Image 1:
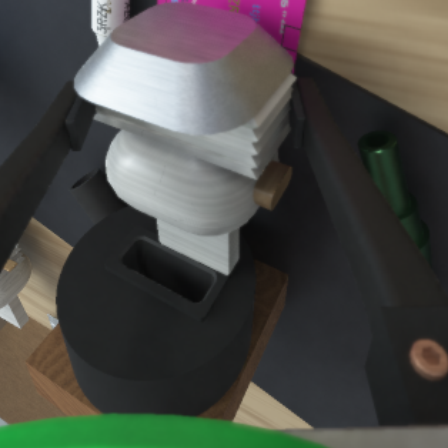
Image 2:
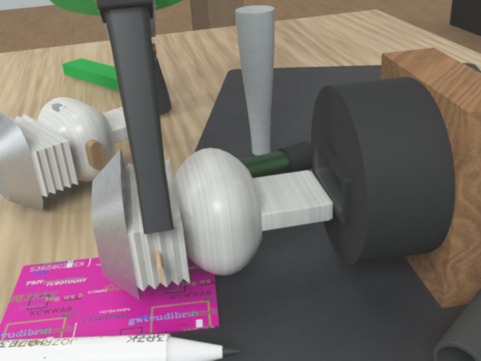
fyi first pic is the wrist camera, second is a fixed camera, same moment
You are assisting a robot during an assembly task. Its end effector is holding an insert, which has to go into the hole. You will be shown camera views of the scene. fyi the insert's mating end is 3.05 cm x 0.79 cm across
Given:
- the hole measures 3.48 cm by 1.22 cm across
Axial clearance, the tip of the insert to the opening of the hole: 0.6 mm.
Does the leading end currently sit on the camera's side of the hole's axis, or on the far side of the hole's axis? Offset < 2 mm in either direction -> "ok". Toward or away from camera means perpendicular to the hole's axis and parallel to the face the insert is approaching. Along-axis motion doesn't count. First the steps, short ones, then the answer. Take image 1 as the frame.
Image 1: leading end at (198,251), hole at (166,267)
Image 2: leading end at (321,193), hole at (327,178)
Let g be the gap along the axis, d the offset away from image 1's camera, and s the offset to the right in image 1
s ≈ 11.9 mm
In image 1 it looks 3.8 mm out along the axis: 0.58 g + 0.81 d - 0.05 s = 3.8
In image 2 it looks 3.6 mm out along the axis: 0.96 g - 0.03 d + 0.26 s = 3.6
Solving: g = 0.7 mm, d = 4.9 mm
=> far side

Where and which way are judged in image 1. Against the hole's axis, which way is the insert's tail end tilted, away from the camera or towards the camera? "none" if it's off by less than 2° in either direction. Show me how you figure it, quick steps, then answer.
If it were straight, the insert would be seen about 37° from end-on
It's seen about 38° from end-on
Its tail end leans 38 - 37 = 1° away from the camera, so its leading end points towards the camera
=> none

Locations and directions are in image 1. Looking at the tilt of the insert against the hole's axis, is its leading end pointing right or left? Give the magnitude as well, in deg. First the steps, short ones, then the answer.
Leading end at (198,251)
50 mm back along its center line: (192,148)
If it were straight, that would be at (196,149)
The difference has a component of 4.3 px left
At about 3.15 px/mm, that's 4.3 / 3.15 = 1.4 mm
Its tail end leans asin(1.4 / 50) = 2° that way, so its leading end points right
=> 2° right

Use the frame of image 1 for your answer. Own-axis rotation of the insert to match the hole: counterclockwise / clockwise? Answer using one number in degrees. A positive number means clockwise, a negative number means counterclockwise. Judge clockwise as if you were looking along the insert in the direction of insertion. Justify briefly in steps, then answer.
Across its leading end, its midline runs from (166,236) to (232,267)
Matched to the hole, that would run from (166,236) to (232,267)
So it's rolled about 0°
=> 0

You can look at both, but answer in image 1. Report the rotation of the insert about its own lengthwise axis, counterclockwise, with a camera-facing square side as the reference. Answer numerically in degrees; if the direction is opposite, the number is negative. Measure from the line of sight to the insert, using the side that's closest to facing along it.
-35

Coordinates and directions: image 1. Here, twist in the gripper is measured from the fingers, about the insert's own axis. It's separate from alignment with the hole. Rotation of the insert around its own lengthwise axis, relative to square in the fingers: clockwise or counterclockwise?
clockwise

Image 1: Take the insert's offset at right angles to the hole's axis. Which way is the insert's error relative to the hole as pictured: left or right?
Right

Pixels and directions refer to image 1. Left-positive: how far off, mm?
-11.9 mm
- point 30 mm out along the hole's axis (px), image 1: (162,210)
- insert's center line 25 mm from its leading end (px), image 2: (263,202)
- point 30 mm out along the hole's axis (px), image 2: (254,187)
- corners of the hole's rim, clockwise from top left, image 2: (315,146), (341,184), (340,212), (315,172)
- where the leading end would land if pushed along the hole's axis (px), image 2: (322,193)
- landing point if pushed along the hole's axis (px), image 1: (198,252)
